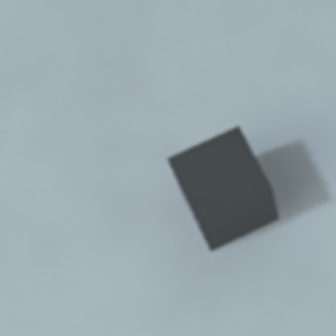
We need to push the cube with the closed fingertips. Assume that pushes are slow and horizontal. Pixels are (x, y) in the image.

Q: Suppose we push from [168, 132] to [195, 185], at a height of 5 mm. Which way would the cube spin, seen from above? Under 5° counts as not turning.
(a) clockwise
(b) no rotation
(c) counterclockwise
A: c
